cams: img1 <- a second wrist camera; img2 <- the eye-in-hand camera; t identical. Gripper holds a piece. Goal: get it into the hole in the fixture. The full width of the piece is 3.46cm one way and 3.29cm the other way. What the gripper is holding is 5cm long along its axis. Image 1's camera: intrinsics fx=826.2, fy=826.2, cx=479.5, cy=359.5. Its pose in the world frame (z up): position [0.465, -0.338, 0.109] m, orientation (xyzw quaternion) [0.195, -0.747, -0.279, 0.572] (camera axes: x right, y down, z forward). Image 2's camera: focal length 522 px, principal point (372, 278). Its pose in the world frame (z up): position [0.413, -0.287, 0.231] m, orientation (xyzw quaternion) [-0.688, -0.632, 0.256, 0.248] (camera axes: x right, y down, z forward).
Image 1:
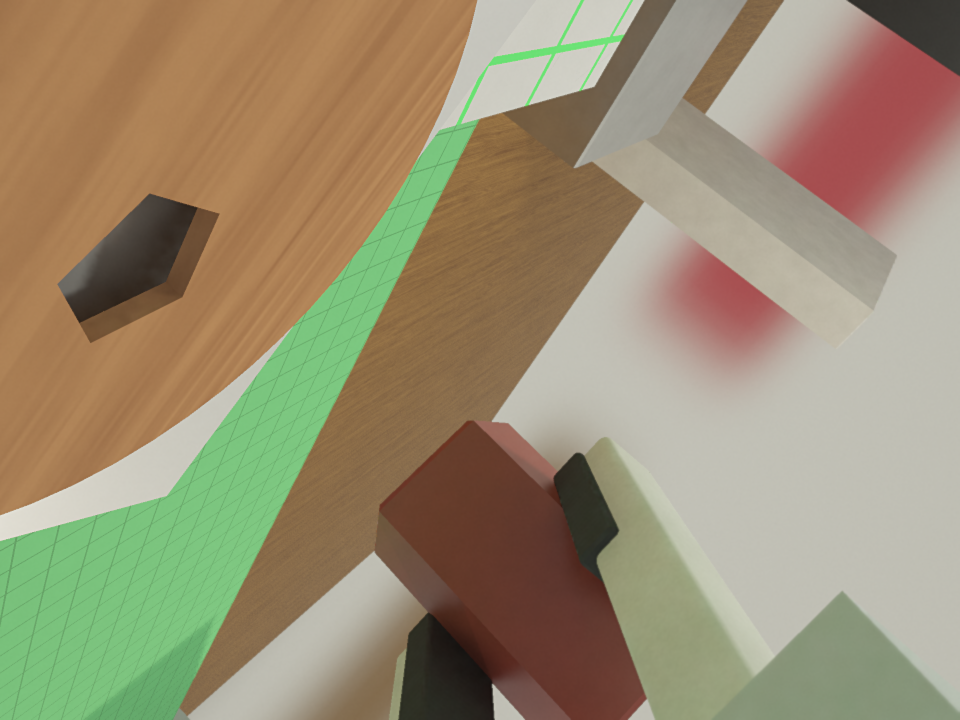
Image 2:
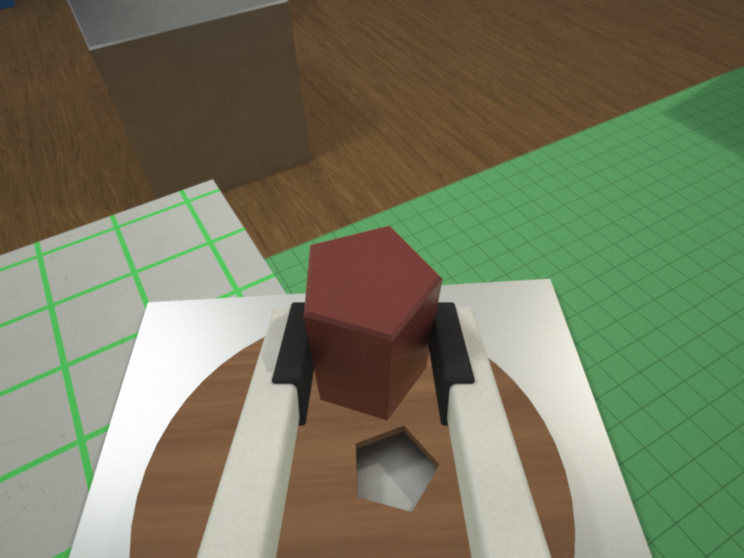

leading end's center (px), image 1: (434, 477)
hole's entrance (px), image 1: (143, 267)
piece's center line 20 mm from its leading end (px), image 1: (512, 557)
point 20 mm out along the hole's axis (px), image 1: (213, 332)
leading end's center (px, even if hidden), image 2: (368, 369)
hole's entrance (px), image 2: (393, 467)
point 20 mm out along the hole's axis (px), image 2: (393, 446)
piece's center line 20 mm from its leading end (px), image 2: (368, 338)
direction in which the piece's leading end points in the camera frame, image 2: [0.00, 0.59, 0.81]
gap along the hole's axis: 70.0 mm
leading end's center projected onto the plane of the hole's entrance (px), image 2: (375, 459)
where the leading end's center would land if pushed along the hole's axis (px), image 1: (175, 241)

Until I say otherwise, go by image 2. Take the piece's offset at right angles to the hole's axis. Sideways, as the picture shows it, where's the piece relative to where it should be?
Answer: Too far left

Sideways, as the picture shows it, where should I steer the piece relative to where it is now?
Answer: Further right

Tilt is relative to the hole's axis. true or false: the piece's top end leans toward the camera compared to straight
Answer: true

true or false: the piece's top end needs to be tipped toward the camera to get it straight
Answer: false

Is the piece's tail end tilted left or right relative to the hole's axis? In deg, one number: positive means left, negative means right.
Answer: -2

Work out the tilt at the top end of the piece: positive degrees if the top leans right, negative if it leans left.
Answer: +2°

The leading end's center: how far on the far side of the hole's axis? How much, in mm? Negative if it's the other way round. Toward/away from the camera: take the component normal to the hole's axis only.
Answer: 3.7

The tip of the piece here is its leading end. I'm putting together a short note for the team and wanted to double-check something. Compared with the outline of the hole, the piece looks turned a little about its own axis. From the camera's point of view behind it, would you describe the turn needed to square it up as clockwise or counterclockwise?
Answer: Counterclockwise

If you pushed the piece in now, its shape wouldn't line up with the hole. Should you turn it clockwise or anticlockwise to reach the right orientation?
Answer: Turn it anticlockwise.

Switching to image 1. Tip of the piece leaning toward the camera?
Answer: No

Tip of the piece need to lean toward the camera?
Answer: Yes

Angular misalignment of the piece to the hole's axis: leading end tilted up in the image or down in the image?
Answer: up

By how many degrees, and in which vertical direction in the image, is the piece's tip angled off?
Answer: 4° up
